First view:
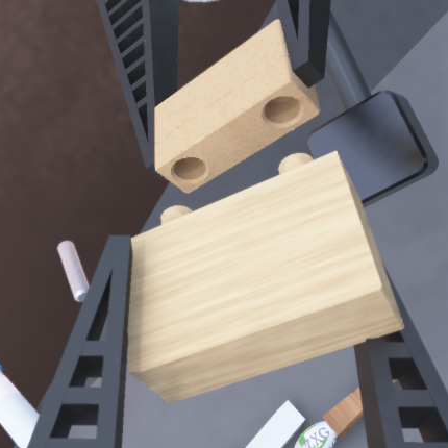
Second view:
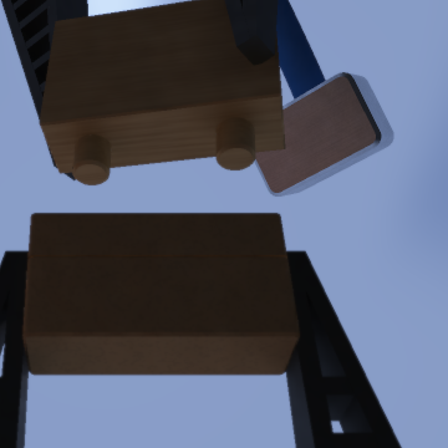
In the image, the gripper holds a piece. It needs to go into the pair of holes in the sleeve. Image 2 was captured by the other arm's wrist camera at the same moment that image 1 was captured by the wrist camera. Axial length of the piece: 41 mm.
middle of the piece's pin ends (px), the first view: (234, 190)
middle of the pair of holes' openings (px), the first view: (234, 143)
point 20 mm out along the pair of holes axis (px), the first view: (240, 204)
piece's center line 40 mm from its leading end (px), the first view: (263, 348)
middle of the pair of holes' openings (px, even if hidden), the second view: (153, 235)
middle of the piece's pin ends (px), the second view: (161, 167)
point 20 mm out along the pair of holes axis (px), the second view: (150, 151)
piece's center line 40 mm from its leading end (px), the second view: (166, 34)
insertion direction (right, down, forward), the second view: [0.00, 0.82, -0.57]
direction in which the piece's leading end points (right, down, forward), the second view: [-0.07, 0.82, -0.57]
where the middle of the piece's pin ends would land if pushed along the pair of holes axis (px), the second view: (166, 254)
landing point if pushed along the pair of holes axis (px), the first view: (228, 125)
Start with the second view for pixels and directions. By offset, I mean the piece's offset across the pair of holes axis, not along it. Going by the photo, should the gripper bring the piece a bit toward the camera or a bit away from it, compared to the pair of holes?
A bit toward the camera, 5.8 mm.
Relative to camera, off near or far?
Far
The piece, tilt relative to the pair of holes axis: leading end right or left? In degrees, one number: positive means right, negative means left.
-4
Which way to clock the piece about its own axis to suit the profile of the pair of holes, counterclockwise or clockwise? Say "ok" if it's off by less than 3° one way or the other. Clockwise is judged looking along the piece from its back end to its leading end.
counterclockwise
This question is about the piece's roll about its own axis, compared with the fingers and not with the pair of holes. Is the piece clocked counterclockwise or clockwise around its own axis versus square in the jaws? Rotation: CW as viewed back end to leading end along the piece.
counterclockwise
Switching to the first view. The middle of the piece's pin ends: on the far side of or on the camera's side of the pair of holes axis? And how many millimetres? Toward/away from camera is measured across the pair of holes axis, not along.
camera's side, 6.1 mm
